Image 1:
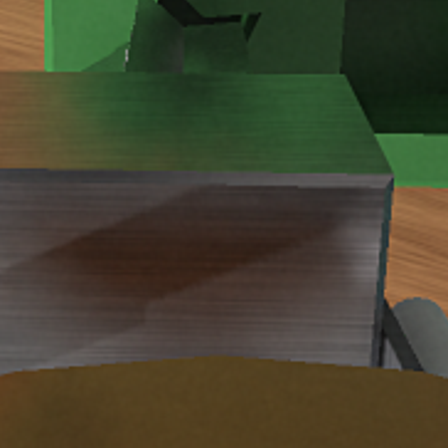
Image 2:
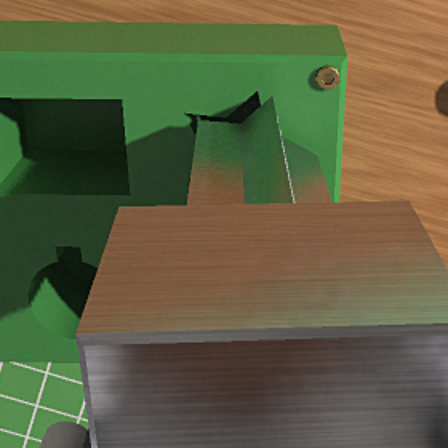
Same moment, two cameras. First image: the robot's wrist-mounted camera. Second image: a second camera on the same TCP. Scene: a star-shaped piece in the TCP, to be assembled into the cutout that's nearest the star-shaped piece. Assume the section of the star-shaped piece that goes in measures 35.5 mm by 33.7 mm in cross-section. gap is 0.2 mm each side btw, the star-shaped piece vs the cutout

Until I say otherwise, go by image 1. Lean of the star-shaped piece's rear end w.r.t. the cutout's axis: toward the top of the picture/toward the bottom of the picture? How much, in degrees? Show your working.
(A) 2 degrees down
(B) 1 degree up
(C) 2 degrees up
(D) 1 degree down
Leading end at x=167, y=72
50 mm back along its center line: x=163, y=145
If it were straight, that would be at x=179, y=136
The difference has a component of 9.3 px toward the bottom of the picture
At about 5.69 px/mm, that's 9.3 / 5.69 = 1.6 mm
Its rear end leans asin(1.6 / 50) = 2° that way, so its leading end points toward the top of the picture
Answer: A
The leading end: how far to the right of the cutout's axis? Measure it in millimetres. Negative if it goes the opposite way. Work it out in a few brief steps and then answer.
Leading end at x=167, y=72, cutout at x=188, y=63
Gap along the axis ≈ 6.6 mm
Pushed straight in, it lands at x=166, y=66
Its miss has a component of 21.4 px to the left
Scale that way ≈ 4.64 px/mm
Offset = 21.4 / 4.64 = 4.6 mm
Answer: -4.6
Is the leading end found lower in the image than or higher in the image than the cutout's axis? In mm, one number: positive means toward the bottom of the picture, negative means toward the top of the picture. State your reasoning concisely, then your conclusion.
Leading end at x=167, y=72, cutout at x=188, y=63
Gap along the axis ≈ 6.6 mm
Pushed straight in, it lands at x=166, y=66
Its miss has a component of 2.4 px toward the bottom of the picture
Scale that way ≈ 4.6 px/mm
Offset = 2.4 / 4.6 = 0.5 mm
Answer: 0.5
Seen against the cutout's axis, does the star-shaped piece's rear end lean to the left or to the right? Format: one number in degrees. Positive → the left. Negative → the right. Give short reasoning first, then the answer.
Leading end at x=167, y=72
50 mm back along its center line: x=163, y=145
If it were straight, that would be at x=179, y=136
The difference has a component of 15.7 px to the left
At about 5.86 px/mm, that's 15.7 / 5.86 = 2.7 mm
Its rear end leans asin(2.7 / 50) = 3° that way, so its leading end points to the right
Answer: 3
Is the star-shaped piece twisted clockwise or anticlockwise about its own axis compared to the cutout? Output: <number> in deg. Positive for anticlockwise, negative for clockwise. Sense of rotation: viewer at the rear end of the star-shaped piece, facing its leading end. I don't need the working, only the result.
1
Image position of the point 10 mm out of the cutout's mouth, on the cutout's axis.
x=190, y=73
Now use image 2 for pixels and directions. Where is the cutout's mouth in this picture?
x=237, y=150
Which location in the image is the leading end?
x=252, y=156
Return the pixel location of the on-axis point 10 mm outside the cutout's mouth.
x=236, y=162
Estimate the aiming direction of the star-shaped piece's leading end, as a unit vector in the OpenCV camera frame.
[-0.05, -0.44, 0.89]
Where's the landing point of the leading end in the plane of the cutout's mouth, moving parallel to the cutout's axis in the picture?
x=253, y=148
